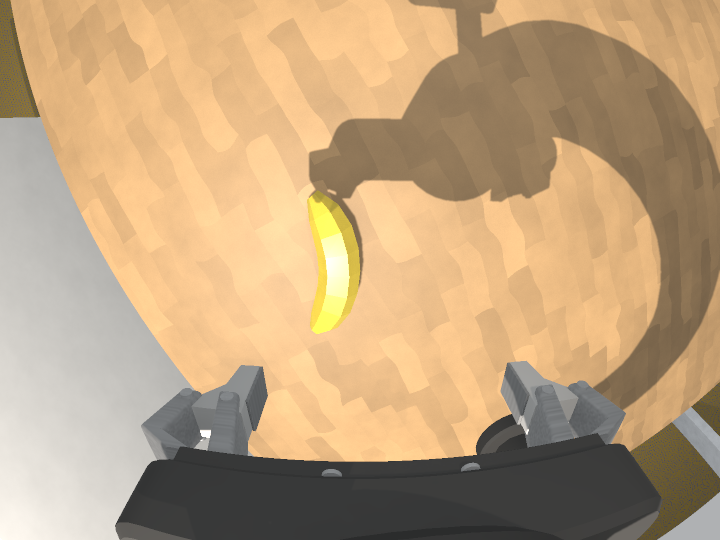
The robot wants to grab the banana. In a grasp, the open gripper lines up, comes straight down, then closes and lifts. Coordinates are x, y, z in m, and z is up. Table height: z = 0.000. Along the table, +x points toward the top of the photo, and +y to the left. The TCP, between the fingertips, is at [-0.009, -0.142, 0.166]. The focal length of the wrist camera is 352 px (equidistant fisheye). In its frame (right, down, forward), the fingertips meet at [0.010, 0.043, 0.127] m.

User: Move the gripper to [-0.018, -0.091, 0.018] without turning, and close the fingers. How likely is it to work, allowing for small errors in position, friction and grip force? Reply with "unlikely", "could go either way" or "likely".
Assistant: could go either way

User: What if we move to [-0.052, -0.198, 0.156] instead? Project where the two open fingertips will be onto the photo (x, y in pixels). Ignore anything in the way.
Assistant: [401, 440] and [573, 420]

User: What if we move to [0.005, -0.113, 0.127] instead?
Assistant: [222, 304] and [419, 305]

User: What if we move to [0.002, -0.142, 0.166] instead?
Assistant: [261, 356] and [509, 353]

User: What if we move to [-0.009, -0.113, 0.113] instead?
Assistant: [235, 318] and [413, 319]
